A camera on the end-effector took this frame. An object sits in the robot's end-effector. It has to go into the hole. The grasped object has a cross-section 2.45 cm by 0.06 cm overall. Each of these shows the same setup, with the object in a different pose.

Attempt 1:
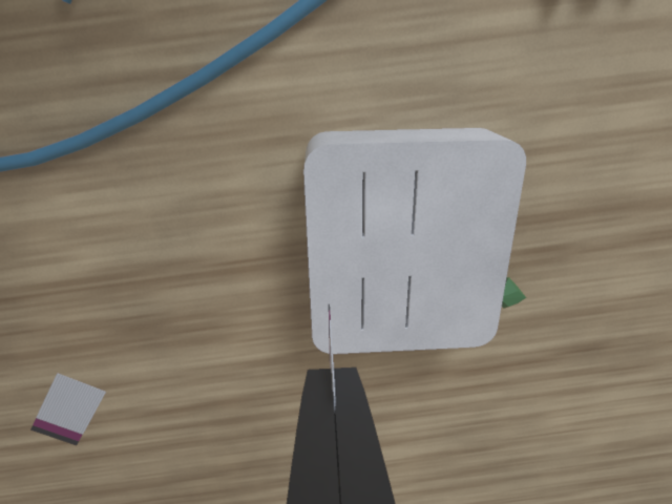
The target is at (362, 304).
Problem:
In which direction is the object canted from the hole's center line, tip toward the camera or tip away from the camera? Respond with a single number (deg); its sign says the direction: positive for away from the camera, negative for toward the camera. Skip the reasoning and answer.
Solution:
0.0
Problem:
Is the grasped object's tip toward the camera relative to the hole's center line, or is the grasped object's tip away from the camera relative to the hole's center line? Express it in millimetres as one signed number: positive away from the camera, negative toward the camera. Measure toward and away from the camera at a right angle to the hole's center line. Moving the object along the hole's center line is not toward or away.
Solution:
-2.8
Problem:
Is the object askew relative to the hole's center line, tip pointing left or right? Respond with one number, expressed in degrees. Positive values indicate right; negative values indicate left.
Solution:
0.0
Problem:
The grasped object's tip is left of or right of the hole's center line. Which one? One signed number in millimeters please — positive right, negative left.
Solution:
-14.0
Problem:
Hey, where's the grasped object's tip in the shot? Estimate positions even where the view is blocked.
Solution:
(329, 332)

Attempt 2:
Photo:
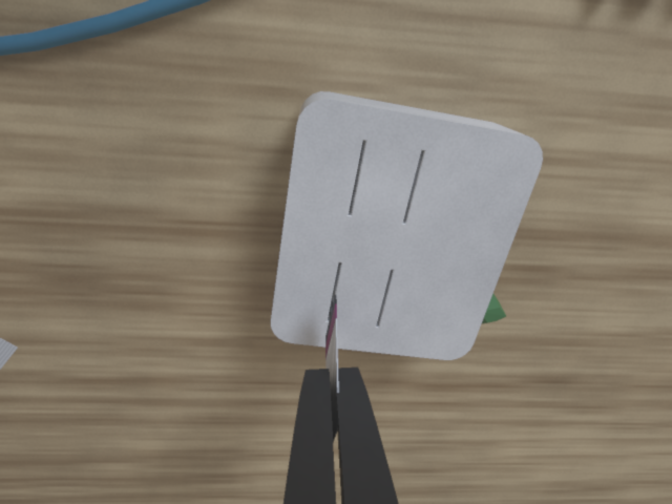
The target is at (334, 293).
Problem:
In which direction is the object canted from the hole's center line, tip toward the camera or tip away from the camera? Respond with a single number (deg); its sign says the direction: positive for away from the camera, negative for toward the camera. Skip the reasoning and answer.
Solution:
-19.2
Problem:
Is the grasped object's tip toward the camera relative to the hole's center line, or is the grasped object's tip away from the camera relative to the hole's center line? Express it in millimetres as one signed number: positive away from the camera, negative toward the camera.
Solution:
5.4
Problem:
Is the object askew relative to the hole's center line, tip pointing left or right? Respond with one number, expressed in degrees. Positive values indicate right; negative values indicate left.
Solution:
2.7
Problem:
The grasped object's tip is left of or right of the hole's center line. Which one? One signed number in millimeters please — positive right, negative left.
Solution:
-1.8
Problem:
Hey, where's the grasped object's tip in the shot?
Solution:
(330, 316)

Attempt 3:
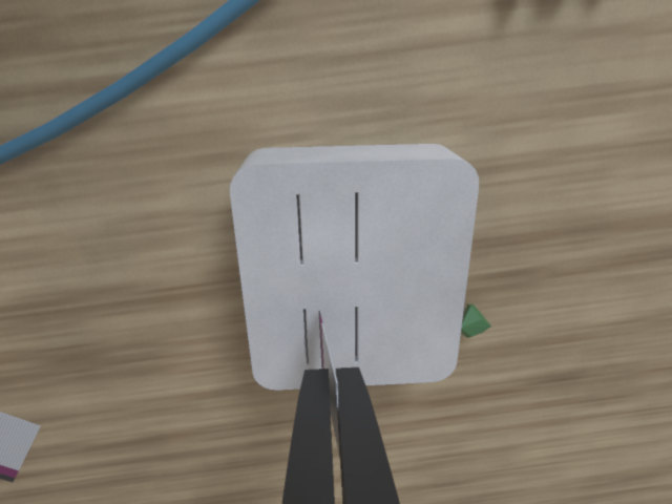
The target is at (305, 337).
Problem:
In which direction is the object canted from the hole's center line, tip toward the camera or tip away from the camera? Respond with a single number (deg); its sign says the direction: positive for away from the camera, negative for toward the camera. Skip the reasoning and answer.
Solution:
7.6
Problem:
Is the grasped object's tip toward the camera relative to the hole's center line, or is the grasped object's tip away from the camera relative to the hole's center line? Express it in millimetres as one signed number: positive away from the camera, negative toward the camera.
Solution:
-0.5
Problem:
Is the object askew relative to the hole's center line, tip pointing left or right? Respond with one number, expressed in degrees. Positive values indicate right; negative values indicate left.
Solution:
-5.3
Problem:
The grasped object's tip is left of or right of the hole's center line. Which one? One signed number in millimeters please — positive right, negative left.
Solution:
5.5
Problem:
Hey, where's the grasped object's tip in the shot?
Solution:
(320, 340)

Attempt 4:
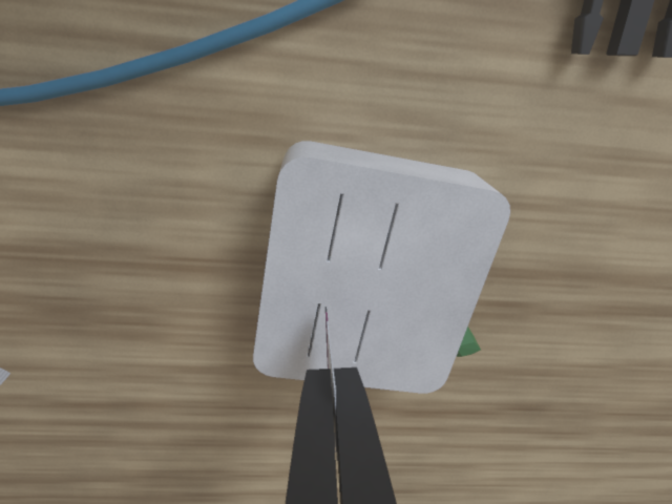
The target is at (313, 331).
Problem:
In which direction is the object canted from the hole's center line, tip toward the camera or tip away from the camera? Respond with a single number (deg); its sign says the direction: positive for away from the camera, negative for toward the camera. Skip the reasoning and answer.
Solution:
3.3
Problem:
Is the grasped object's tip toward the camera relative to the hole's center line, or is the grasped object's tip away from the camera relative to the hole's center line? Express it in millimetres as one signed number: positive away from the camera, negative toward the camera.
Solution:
-2.5
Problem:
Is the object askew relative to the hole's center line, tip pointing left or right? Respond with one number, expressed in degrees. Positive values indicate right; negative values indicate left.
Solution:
-1.7
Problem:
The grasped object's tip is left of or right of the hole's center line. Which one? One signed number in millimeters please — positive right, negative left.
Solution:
4.8
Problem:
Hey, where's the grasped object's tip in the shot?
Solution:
(326, 335)

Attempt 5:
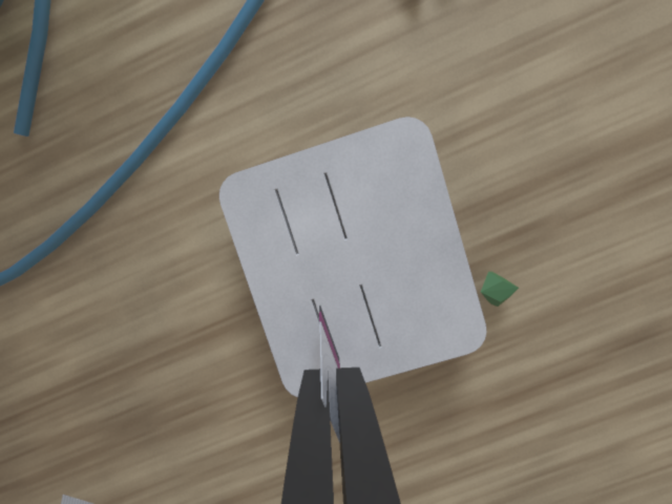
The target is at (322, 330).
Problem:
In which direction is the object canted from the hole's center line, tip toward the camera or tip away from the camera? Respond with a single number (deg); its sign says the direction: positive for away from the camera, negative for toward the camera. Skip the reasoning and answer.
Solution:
-16.0
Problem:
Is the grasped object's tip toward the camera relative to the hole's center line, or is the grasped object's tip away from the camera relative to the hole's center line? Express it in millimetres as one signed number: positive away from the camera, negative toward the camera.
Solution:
-1.7
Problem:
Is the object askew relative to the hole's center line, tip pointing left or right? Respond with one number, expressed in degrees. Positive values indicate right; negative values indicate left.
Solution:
-9.9
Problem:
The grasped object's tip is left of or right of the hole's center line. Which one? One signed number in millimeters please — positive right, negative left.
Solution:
2.7
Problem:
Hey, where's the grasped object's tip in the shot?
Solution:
(329, 332)

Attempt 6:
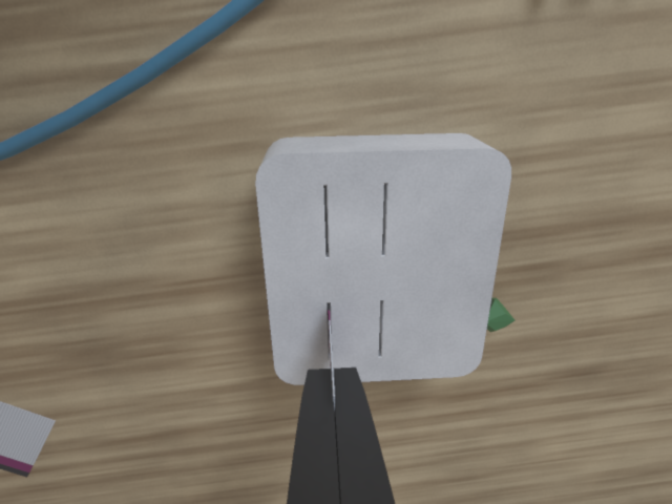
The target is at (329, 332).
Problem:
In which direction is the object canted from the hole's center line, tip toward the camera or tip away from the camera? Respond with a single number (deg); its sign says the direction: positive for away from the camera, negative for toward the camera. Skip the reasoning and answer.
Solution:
0.0
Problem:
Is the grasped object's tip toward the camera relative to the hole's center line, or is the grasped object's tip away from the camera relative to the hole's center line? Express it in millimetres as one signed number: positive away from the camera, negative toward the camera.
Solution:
0.0
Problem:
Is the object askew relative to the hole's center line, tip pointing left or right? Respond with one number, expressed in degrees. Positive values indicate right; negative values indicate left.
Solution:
0.0
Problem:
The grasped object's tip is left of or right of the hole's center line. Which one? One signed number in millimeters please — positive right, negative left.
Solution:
0.0
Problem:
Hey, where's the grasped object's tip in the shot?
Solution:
(329, 332)

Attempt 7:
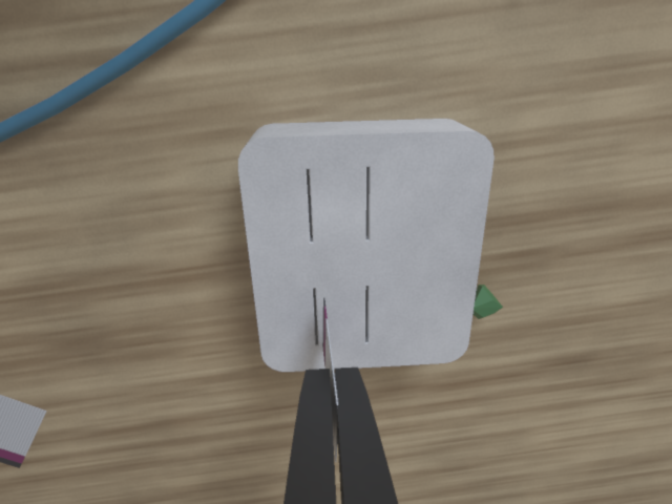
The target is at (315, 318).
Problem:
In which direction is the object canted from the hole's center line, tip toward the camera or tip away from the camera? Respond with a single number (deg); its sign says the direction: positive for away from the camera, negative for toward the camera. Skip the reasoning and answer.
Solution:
-10.7
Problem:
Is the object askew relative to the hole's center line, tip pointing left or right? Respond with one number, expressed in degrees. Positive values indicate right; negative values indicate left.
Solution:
-3.5
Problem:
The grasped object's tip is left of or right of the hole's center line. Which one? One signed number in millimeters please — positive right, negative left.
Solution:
2.9
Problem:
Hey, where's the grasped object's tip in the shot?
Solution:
(323, 323)

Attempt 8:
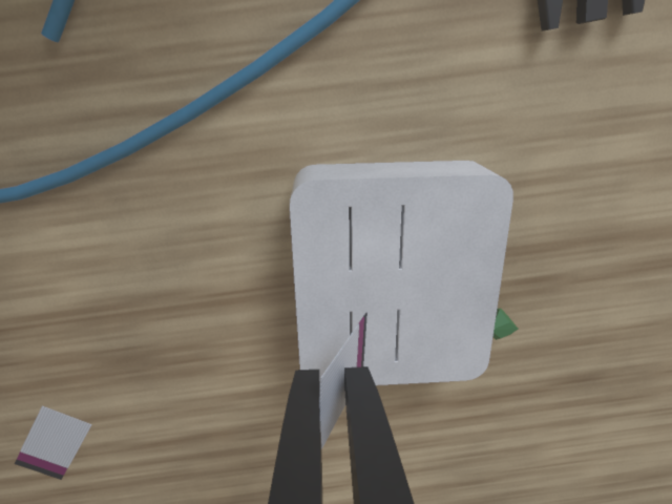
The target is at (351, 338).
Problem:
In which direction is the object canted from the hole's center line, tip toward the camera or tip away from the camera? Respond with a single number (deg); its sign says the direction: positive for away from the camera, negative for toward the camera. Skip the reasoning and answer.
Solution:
10.8
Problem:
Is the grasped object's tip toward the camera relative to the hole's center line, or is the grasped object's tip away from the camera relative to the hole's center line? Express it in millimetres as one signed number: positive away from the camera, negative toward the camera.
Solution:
-7.3
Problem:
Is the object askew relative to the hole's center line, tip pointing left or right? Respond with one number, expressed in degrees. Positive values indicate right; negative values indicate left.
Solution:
20.9
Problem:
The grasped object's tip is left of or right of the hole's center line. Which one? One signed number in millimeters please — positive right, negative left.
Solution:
4.8
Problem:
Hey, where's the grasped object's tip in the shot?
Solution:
(364, 343)
